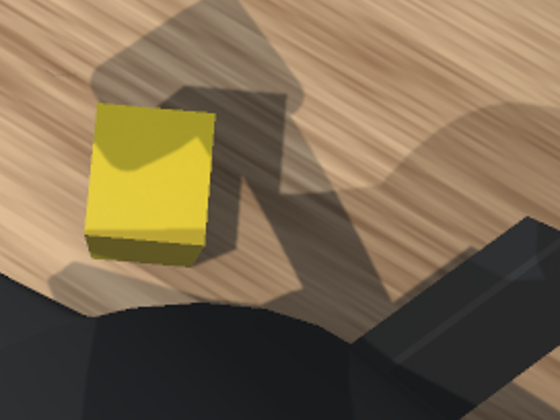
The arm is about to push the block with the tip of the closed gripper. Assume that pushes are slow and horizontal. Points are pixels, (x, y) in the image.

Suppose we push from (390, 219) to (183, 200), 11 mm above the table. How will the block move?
It slides along with almost no turn.
